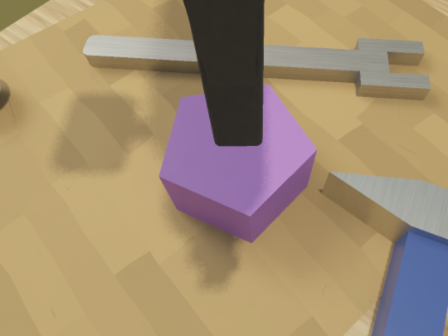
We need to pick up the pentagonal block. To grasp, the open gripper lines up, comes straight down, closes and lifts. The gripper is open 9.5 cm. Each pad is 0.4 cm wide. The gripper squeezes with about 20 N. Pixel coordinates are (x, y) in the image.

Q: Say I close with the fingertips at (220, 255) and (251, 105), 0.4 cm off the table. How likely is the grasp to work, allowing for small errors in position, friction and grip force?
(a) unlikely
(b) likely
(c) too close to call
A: b
